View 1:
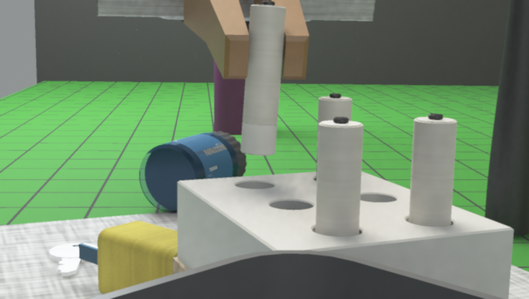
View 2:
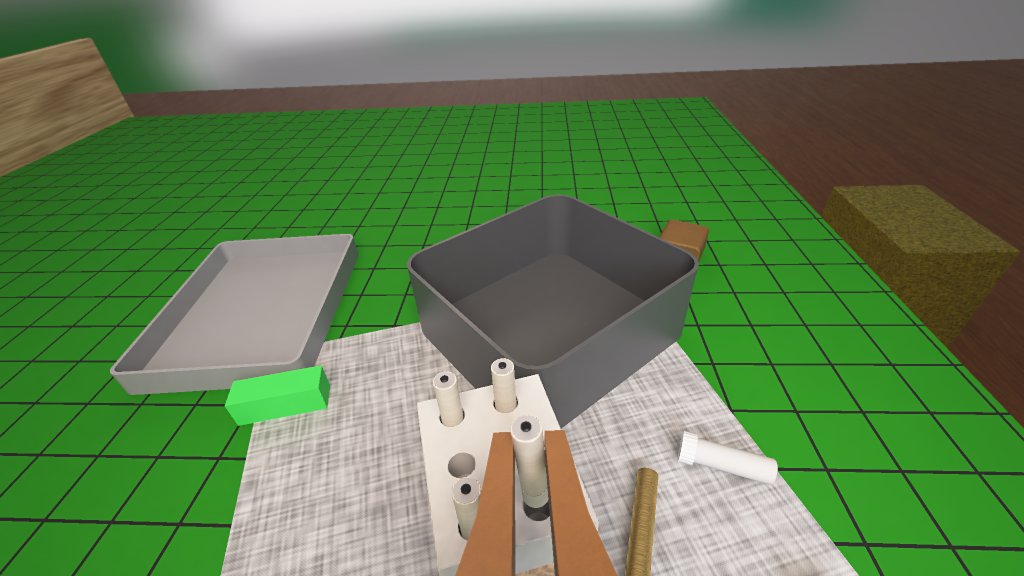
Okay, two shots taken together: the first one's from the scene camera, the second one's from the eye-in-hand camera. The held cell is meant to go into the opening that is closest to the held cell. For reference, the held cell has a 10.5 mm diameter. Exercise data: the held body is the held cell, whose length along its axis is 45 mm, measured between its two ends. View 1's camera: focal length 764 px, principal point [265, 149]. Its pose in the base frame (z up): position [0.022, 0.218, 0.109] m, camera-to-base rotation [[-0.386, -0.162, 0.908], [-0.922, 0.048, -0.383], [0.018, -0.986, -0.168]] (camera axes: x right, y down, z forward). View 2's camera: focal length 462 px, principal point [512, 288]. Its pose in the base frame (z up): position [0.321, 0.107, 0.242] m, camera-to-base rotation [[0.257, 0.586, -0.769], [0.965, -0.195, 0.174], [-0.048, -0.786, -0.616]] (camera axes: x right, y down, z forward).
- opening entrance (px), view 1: [254, 184]
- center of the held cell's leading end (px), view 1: [257, 153]
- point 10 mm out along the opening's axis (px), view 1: [255, 152]
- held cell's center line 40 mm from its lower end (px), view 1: [267, 19]
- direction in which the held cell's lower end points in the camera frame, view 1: [-0.07, 0.99, 0.15]
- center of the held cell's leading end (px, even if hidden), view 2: [536, 494]
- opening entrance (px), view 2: [538, 505]
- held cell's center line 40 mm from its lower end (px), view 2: [527, 434]
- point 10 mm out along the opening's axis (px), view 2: [537, 492]
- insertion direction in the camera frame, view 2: [0.05, 0.79, 0.62]
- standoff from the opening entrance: 9.6 mm
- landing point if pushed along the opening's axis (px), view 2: [536, 507]
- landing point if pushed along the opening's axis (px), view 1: [257, 183]

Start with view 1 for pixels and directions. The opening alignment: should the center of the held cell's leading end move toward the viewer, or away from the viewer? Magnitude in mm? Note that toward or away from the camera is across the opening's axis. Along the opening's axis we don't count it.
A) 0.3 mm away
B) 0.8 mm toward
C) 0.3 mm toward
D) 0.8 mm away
B

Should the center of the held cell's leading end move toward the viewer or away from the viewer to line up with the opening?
toward

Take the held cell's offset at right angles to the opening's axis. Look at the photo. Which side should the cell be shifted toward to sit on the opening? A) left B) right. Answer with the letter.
A

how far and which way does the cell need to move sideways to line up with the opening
0.7 mm left

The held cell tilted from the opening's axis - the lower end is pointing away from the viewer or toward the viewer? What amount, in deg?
toward, 1°

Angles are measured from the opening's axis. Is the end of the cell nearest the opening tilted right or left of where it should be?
left

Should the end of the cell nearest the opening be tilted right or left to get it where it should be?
right

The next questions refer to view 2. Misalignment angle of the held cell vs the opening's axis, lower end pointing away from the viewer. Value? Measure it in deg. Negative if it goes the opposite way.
1
